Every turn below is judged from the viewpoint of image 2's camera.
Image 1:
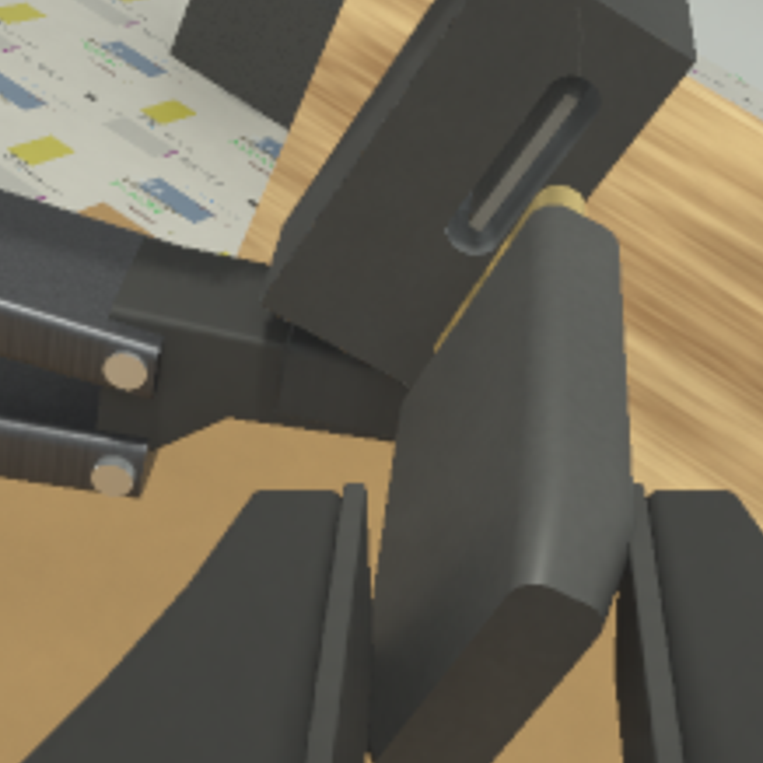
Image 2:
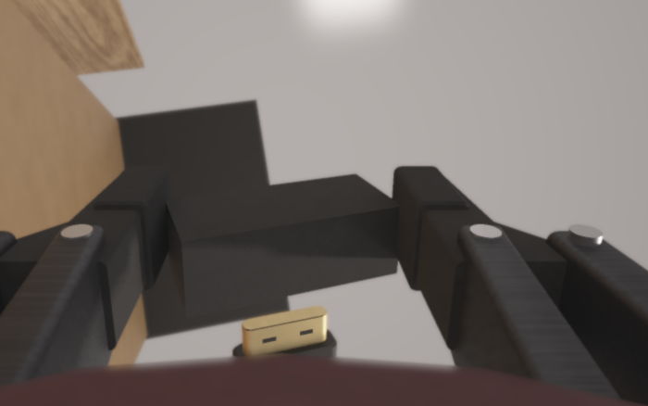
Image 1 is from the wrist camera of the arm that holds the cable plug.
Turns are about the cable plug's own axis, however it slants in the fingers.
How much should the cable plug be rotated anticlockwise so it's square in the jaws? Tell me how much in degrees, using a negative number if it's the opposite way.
-30.0
